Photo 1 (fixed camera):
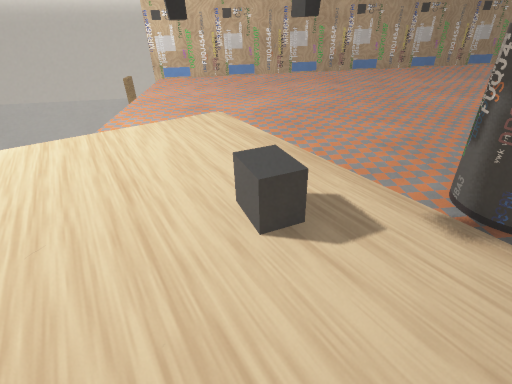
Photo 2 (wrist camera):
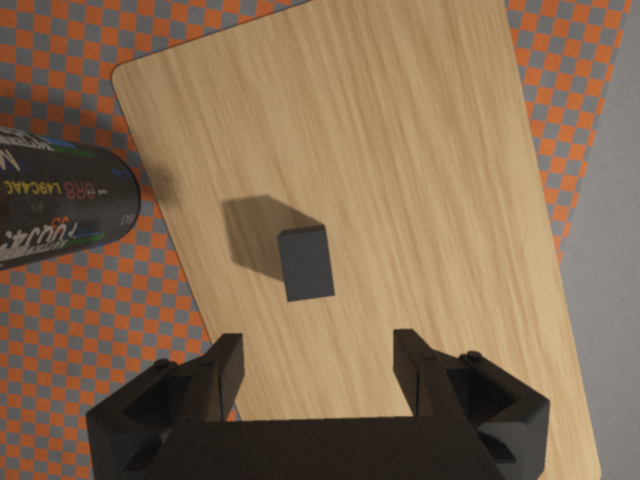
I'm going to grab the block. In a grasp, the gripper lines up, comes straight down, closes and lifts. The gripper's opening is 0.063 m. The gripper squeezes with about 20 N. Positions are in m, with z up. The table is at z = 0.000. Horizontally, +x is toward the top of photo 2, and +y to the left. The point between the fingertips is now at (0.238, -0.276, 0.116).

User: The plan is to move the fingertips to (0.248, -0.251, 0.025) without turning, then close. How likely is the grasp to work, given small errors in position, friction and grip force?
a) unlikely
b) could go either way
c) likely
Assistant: a

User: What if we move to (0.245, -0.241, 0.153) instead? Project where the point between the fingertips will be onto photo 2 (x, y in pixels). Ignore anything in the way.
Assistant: (204, 390)

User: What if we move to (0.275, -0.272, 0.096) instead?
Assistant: (310, 257)

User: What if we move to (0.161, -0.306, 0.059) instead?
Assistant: (365, 421)

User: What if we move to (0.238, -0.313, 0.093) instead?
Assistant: (392, 328)
